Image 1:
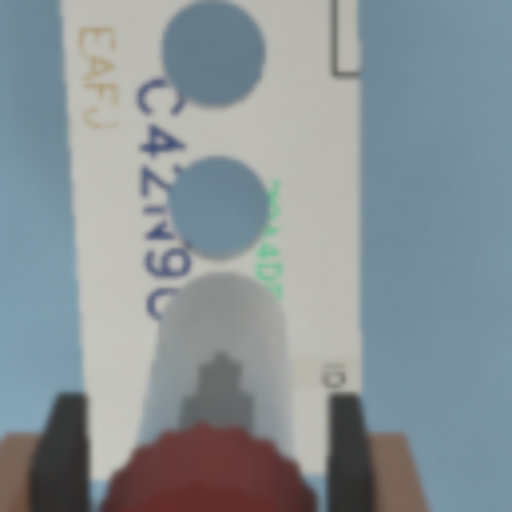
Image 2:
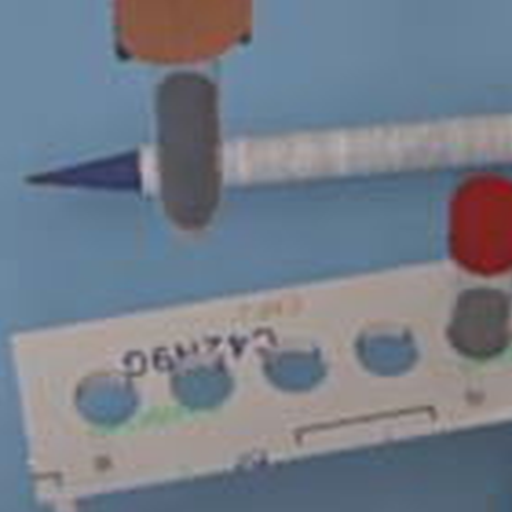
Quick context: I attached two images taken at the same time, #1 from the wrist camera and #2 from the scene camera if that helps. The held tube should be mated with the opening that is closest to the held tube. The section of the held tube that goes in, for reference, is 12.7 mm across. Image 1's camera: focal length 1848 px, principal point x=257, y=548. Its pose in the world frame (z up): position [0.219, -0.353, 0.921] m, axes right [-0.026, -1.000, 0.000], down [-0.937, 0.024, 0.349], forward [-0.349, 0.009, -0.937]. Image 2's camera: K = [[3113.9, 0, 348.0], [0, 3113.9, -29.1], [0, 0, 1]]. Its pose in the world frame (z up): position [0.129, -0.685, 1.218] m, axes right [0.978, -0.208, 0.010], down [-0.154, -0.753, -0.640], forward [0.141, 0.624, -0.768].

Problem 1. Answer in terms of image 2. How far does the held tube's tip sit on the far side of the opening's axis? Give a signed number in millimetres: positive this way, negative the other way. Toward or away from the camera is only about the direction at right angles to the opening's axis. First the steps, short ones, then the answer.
Tip at x=192, y=236, opening at x=201, y=381
Gap along the axis ≈ 53.8 mm
Pushed straight in, it lands at x=200, y=389
Its miss has a component of 8.2 px to the near side
Scale that way ≈ 4.21 px/mm
Offset = 8.2 / 4.21 = 1.9 mm
Final answer: -1.9
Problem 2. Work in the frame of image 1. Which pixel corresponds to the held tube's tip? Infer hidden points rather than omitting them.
x=225, y=309
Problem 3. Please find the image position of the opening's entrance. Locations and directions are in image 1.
x=217, y=209
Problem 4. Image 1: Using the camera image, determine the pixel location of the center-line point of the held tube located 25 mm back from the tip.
x=221, y=373
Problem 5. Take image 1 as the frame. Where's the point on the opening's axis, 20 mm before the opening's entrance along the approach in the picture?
x=214, y=239
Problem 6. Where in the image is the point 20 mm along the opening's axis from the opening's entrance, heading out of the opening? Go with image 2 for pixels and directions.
x=198, y=326
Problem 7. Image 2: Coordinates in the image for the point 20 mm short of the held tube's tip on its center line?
x=189, y=174
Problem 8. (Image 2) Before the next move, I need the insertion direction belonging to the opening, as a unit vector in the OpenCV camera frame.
[-0.01, 0.64, 0.77]
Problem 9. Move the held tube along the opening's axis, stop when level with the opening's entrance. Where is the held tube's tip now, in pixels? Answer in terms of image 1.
x=232, y=213
